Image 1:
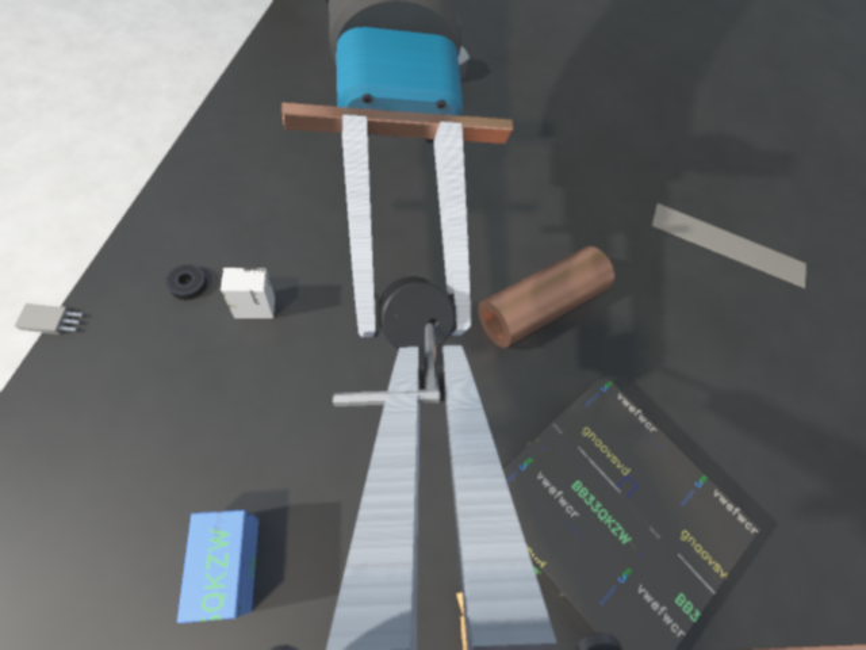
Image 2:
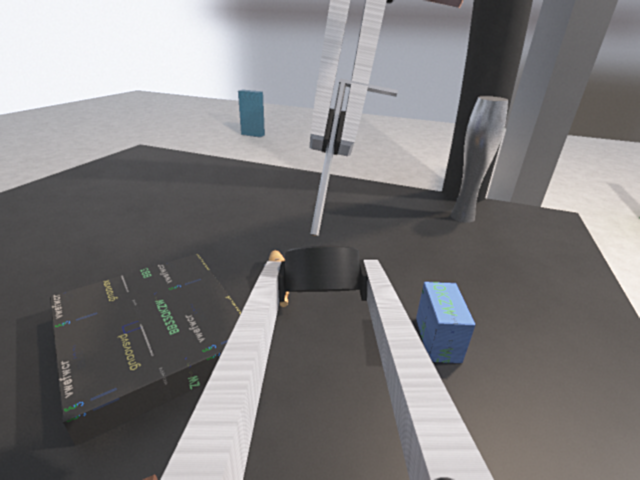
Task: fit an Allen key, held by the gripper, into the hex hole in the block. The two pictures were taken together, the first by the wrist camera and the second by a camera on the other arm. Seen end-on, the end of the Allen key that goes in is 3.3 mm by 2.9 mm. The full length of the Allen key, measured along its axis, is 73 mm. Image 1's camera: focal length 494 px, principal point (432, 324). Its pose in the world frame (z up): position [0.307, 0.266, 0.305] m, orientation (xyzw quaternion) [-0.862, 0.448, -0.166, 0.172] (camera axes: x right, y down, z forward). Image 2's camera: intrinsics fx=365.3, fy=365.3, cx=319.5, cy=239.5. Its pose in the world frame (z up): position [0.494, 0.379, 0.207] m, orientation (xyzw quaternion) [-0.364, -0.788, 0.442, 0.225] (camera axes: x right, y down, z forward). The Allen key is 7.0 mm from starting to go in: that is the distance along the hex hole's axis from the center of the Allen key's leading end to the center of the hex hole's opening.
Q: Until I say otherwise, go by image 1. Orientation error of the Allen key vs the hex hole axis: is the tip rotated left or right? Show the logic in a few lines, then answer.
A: Tip at (429, 327)
50 mm back along its center line: (431, 368)
If it were straight, that would be at (465, 368)
The difference has a component of 33.7 px left
At about 3.27 px/mm, that's 33.7 / 3.27 = 10.3 mm
Its rear end leans asin(10.3 / 50) = 12° that way, so its tip points right
=> right
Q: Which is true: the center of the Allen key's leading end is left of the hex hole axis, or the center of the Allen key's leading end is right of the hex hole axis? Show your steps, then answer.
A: Tip at (429, 327), hex hole at (433, 322)
Gap along the axis ≈ 7.0 mm
Pushed straight in, it lands at (426, 322)
Its miss has a component of 7.1 px left
Scale that way ≈ 2.4 px/mm
Offset = 7.1 / 2.4 = 3.0 mm
=> left
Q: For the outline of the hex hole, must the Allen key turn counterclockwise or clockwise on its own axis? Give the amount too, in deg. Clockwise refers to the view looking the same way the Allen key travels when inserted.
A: Unclear from this view: somewhere between 18 degrees clockwise and 23 degrees counterclockwise. A closer look or another angle would help.
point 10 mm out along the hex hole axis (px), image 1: (438, 328)
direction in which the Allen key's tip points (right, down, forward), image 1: [-0.02, -0.24, 0.97]
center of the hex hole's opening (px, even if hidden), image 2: (307, 252)
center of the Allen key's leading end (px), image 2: (314, 235)
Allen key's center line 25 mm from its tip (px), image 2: (324, 179)
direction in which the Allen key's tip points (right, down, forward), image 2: [-0.18, 0.97, -0.17]
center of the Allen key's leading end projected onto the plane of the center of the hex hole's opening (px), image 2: (314, 251)
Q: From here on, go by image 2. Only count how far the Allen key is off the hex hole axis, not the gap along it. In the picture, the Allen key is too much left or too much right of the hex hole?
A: Too much right
